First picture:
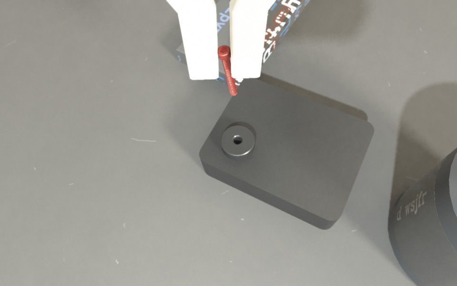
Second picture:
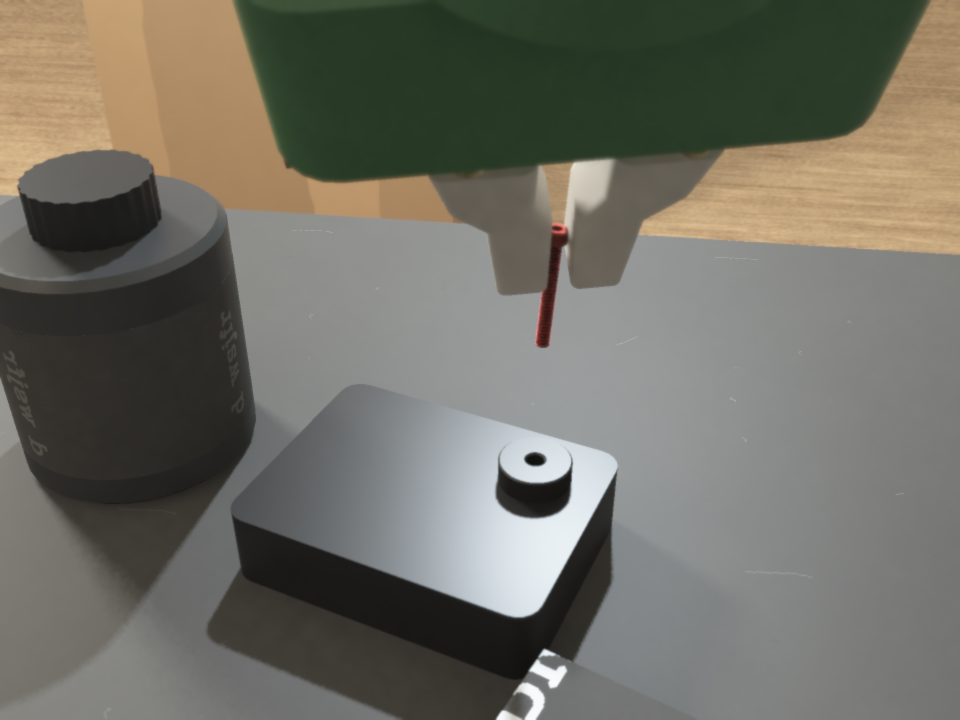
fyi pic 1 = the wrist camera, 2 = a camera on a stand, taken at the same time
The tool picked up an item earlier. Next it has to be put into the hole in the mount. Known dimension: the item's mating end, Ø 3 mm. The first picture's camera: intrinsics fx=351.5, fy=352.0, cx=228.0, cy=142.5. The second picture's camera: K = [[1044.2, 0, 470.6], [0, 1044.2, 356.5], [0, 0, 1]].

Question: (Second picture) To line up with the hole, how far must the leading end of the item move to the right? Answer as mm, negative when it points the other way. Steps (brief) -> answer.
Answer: Bottom at (542, 344), hole at (535, 459)
Gap along the axis ≈ 33.8 mm
Pushed straight in, it lands at (536, 472)
Its miss has a component of 2.0 px to the right
Scale that way ≈ 4.5 px/mm
Offset = 2.0 / 4.5 = 0.4 mm
Answer: -0.4

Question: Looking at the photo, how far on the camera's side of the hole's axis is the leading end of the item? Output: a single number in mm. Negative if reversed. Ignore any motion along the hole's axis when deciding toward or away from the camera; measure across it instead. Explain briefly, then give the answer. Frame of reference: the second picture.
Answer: The second picture: bottom at (542, 344), hole at (535, 459)
The first picture: bottom at (233, 92), hole at (237, 139)
Let g be the gap along the axis, d the offset away from the second picture's camera, and s the offset to the right in the second picture
s ≈ 0.5 mm
In the second picture it looks 23.2 mm out along the axis: 0.77 g + 0.64 d = 23.2
In the first picture it looks 19.2 mm out along the axis: 0.45 g - 0.88 d + 0.18 s = 19.2
Solving: g = 33.8 mm, d = -4.4 mm
Answer: 4.4

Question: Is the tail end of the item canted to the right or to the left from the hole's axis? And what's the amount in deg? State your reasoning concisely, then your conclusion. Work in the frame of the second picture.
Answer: Bottom at (542, 344)
20 mm back along its center line: (553, 257)
If it were straight, that would be at (545, 257)
The difference has a component of 7.5 px to the right
At about 5.22 px/mm, that's 7.5 / 5.22 = 1.4 mm
Its tail end leans asin(1.4 / 20) = 4° that way, so its bottom points to the left
Answer: Right, 4 degrees

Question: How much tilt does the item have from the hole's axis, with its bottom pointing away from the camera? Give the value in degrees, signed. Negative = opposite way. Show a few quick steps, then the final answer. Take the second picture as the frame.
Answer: If it were straight, the item would be seen about 57° from end-on
It's seen about 58° from end-on
Its tail end leans 58 - 57 = 1° further from the camera, so its bottom points nearer to the camera
Answer: -1
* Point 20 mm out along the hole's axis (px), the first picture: (235, 119)
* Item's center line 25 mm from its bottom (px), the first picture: (224, 52)
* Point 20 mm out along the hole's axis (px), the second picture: (538, 386)
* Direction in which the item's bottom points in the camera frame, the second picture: [-0.07, 0.83, 0.55]
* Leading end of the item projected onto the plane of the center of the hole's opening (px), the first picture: (237, 131)

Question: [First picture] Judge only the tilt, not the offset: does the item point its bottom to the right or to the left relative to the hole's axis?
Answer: Right
